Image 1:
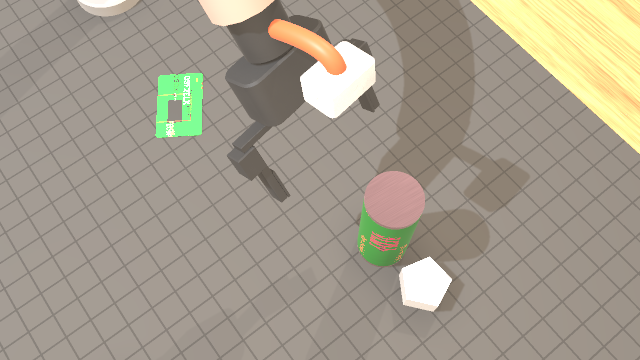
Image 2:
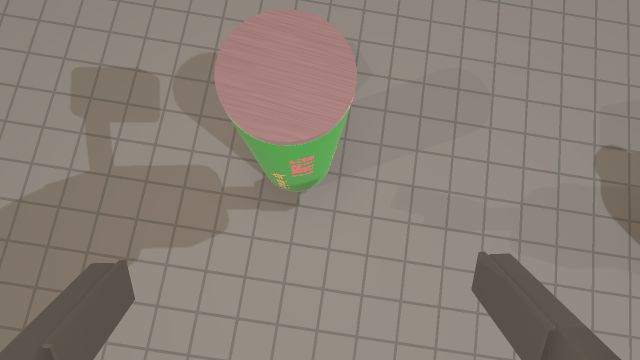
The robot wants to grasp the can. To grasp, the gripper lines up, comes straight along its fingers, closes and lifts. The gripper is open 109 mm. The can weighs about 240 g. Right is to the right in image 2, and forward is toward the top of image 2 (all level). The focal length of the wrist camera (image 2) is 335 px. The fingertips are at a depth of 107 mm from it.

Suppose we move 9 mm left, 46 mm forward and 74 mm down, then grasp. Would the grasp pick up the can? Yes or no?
No
